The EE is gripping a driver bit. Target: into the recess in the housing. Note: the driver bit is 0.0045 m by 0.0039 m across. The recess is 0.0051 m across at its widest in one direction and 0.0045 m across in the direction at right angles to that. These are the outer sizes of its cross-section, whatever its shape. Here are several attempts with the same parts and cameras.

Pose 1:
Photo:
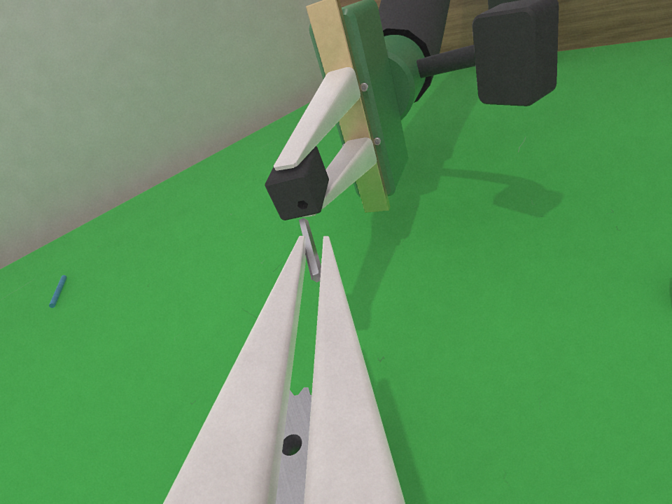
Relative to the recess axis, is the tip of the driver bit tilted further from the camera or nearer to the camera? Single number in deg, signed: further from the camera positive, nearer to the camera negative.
10
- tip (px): [303, 222]

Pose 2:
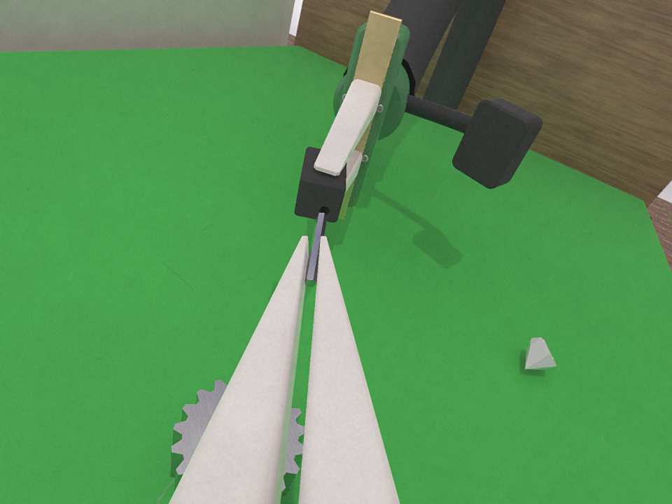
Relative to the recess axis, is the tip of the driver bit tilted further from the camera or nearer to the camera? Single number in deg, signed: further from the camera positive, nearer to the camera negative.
-1
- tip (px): [321, 216]

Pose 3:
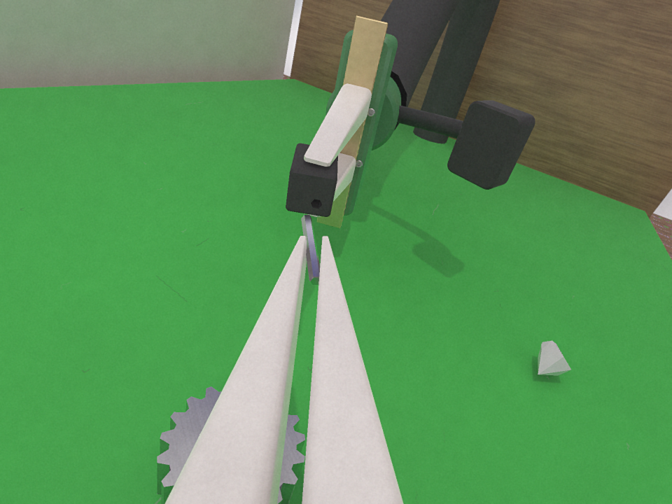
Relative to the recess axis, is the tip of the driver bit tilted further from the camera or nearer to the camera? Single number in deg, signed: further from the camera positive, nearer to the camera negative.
-1
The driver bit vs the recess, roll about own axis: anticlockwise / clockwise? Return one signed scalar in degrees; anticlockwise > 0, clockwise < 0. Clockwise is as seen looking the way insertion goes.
1
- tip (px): [306, 218]
